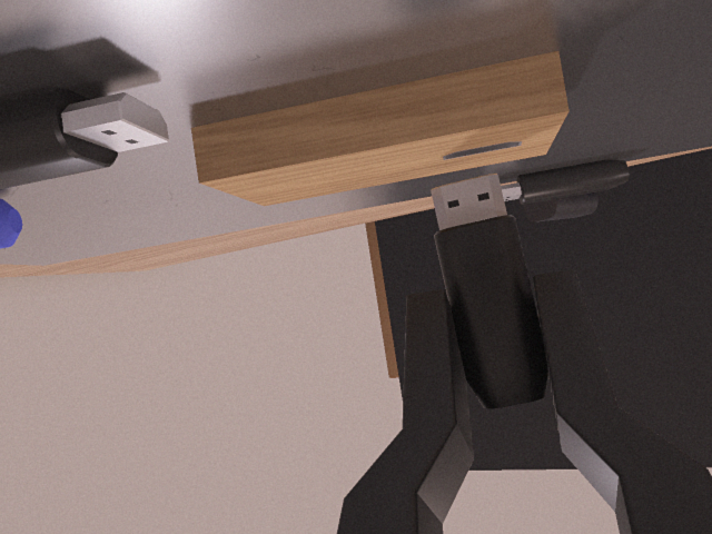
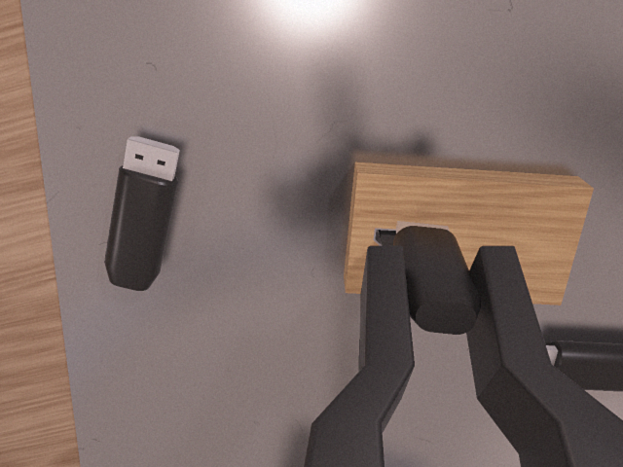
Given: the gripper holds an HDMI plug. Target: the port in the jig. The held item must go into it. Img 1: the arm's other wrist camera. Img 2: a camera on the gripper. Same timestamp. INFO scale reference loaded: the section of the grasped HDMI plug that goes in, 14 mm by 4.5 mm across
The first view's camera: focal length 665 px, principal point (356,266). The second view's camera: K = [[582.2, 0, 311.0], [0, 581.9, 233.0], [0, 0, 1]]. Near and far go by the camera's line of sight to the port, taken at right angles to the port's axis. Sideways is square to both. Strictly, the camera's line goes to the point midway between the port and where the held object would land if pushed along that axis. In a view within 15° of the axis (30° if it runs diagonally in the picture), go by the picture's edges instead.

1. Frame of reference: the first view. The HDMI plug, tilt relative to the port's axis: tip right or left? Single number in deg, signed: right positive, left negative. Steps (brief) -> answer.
Tip at (463,181)
30 mm back along its center line: (496,323)
If it were straight, that would be at (487,325)
The difference has a component of 9.1 px right
At about 4.98 px/mm, that's 9.1 / 4.98 = 1.8 mm
Its tail end leans asin(1.8 / 30) = 3° that way, so its tip points left
Answer: -3

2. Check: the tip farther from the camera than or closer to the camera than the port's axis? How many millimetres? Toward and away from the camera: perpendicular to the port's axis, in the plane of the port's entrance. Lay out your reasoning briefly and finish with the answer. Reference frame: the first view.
The first view: tip at (463,181), port at (481,149)
The second view: tip at (421,230), port at (400,239)
Let g be the gap along the axis, d the offset away from the first view's camera, and s the offset to the right in the first view
s ≈ -4.6 mm
In the first view it looks 5.7 mm out along the axis: 0.98 g + 0.19 d = 5.7
In the second view it looks -0.5 mm out along the axis: 0.44 g - 0.83 d - 0.35 s = -0.5
Solving: g = 4.8 mm, d = 5.1 mm
Answer: farther, 5.1 mm

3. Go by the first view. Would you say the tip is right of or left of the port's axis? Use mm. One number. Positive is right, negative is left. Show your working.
Tip at (463,181), port at (481,149)
Gap along the axis ≈ 4.8 mm
Pushed straight in, it lands at (460,158)
Its miss has a component of 23.0 px left
Scale that way ≈ 5.04 px/mm
Offset = 23.0 / 5.04 = 4.6 mm
Answer: -4.6
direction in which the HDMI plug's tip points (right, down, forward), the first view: [-0.21, -0.98, 0.05]
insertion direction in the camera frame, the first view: [-0.15, -0.99, 0.05]
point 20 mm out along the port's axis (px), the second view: (411,271)
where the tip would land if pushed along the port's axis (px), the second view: (418,223)

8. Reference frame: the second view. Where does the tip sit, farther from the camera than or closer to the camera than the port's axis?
closer

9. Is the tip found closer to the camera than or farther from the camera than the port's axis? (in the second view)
closer

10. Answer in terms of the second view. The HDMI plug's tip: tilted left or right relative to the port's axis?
right

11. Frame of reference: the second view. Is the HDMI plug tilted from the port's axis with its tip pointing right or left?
right
